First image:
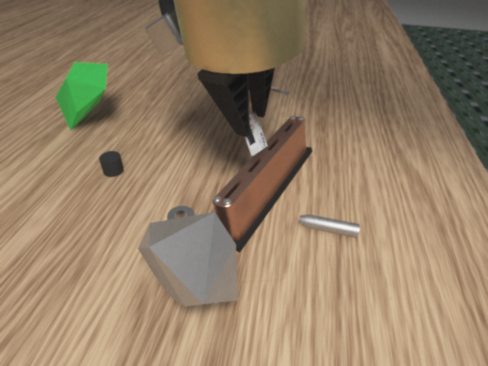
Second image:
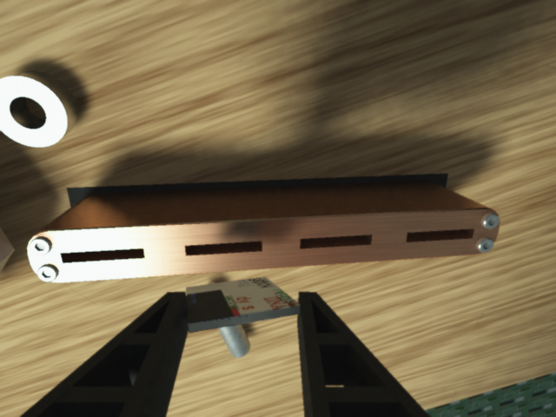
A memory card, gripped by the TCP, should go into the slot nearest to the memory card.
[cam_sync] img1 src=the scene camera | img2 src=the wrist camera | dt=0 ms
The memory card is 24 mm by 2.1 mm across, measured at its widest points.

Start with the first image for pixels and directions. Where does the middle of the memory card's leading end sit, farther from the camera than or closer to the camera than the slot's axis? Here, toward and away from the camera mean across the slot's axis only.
Closer

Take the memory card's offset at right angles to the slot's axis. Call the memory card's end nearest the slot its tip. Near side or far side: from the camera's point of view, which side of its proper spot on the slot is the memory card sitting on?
Near side

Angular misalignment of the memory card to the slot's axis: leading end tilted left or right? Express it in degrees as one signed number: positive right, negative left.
+11

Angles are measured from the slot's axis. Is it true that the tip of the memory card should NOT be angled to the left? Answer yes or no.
no

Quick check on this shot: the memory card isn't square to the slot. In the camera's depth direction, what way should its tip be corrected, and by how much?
Away from the camera, 18°

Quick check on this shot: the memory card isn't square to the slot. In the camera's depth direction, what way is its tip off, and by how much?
Toward the camera, 18°

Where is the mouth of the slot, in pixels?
[256, 164]

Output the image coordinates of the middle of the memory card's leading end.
[259, 150]

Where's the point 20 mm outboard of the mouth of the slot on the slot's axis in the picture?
[253, 144]

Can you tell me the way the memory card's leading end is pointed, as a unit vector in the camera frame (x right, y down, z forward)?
[0.34, 0.90, 0.26]

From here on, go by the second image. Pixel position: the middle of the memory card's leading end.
[226, 285]

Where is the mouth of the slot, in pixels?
[224, 248]

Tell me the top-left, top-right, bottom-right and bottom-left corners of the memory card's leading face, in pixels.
[185, 287], [265, 276], [265, 283], [186, 294]

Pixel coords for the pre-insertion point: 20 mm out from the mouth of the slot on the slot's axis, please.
[222, 280]

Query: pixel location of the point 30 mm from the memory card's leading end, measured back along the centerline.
[245, 315]

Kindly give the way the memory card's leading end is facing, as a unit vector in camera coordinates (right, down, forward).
[-0.27, 0.02, 0.96]

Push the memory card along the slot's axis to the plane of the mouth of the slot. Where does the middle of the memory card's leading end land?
[227, 262]

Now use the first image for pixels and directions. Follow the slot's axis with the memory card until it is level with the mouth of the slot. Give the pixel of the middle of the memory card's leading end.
[261, 164]
